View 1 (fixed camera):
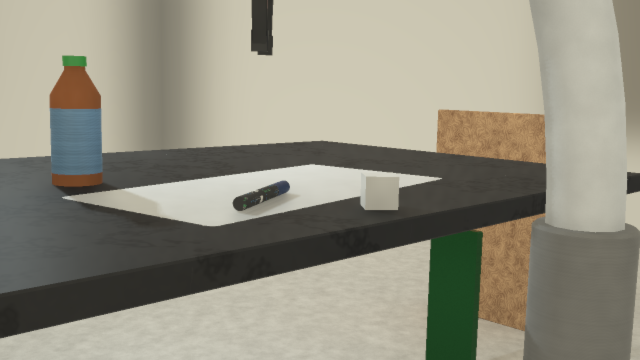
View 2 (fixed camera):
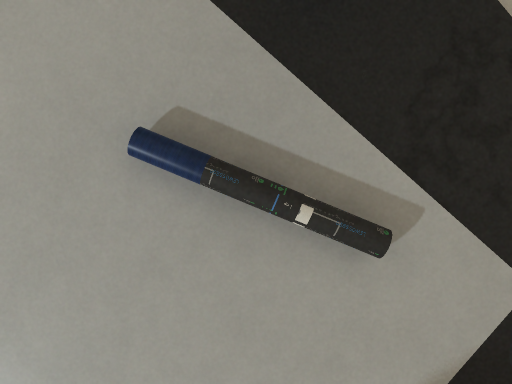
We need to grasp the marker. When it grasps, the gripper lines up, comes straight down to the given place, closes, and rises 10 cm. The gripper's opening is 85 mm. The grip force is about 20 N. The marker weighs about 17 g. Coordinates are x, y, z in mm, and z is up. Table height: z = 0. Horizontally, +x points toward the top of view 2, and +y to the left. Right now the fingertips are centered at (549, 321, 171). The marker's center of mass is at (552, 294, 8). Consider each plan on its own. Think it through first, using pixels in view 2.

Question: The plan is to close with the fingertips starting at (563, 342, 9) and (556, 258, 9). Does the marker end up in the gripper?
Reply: Open fingertips: (166, 169) and (329, 183)
Their height above the table: 9 mm
Way in: a finger hits the marker at (163, 152).
Answer: No

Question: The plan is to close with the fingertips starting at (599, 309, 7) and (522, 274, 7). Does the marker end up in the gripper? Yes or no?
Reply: Open fingertips: (230, 102) and (298, 249)
Their height above the table: 7 mm
Way in: clear.
The fingers overlap it by 9 mm from their tips.
Width at the pads: 33 mm
Once gripped, the pads press on it head-on.
Weight: about 17 g
Center of mass: (258, 192), 9 mm horizontally from the middle of where it's gripped
The pads can hold that.
Answer: Yes

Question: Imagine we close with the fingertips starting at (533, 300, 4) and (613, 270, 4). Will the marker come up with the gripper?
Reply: Open fingertips: (247, 227) and (303, 78)
Their height above the table: 4 mm
Way in: clear.
The fingers overlap it by 12 mm from their tips.
Width at the pads: 15 mm
Once gripped, the pads press on it head-on.
Weight: about 17 g
Center of mass: (258, 192), 1 mm horizontally from the middle of where it's gripped
The pads can hold that.
Answer: Yes

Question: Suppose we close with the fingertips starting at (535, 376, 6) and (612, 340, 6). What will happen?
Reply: Open fingertips: (103, 224) and (171, 78)
Their height above the table: 6 mm
Way in: clear.
The fingers overlap it by 10 mm from their tips.
Width at the pads: 16 mm
Once gripped, the pads press on it head-on.
Weight: about 17 g
Center of mass: (258, 192), 66 mm horizontally from the middle of where it's gripped
The pads can hold that.
Answer: It's held firmly, and lifts cleanly.

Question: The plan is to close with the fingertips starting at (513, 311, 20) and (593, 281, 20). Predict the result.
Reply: Open fingertips: (224, 271) and (285, 107)
Their height above the table: 20 mm
Way in: clear.
Between the pads: nothing. They close 4 mm short of it.
Answer: The fingers miss it, and close on air.

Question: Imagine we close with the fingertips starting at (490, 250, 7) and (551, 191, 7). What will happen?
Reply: Open fingertips: (344, 311) and (455, 193)
Their height above the table: 7 mm
Way in: clear.
The fingers overlap it by 8 mm from their tips.
They only catch its edge, so the first finger pushes it aside.
Answer: A finger catches its edge, and pushes it aside.
